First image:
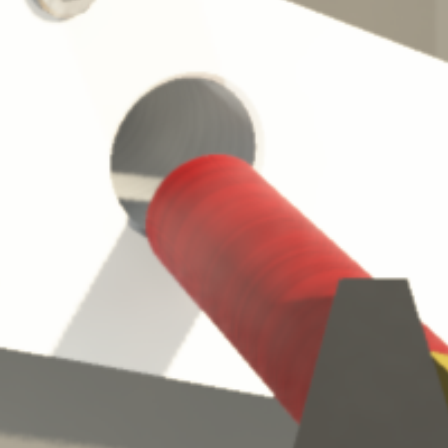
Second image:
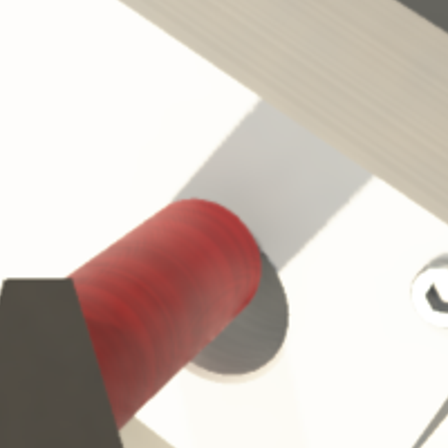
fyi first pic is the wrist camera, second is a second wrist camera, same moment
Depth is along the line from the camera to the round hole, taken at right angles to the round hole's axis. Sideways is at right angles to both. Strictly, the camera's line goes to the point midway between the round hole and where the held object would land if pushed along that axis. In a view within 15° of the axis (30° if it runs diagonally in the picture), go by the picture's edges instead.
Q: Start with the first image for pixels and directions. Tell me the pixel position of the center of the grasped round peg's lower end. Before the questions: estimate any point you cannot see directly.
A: [203, 211]
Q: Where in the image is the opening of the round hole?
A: [188, 159]
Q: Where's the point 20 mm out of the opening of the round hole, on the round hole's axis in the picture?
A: [291, 216]
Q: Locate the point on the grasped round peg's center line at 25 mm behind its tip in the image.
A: [304, 315]
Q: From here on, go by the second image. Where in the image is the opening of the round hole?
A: [214, 305]
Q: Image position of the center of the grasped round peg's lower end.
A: [203, 257]
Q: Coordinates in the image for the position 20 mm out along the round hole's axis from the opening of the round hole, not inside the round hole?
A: [116, 379]
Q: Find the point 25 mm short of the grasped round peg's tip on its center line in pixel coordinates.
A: [107, 338]
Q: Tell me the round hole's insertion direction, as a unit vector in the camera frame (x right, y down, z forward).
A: [0.54, -0.33, 0.78]
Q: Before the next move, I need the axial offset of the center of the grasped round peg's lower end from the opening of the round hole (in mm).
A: 0.9 mm
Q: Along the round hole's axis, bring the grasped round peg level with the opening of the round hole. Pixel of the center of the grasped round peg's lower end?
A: [207, 254]
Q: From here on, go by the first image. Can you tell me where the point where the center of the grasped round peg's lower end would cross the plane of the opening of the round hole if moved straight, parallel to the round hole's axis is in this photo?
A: [199, 208]
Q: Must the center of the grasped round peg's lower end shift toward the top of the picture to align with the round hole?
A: Yes
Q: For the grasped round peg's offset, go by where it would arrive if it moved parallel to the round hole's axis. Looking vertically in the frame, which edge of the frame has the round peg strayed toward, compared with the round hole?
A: The bottom edge
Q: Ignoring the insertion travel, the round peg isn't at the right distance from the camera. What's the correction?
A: Bring it closer to the camera.
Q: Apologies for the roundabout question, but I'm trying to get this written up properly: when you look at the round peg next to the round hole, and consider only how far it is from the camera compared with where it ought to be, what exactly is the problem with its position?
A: It's too far from the camera
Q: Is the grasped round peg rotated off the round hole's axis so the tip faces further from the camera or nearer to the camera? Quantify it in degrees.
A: Further, 3°
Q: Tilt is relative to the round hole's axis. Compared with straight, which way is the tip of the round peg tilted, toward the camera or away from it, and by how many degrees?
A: Away from the camera, 3°
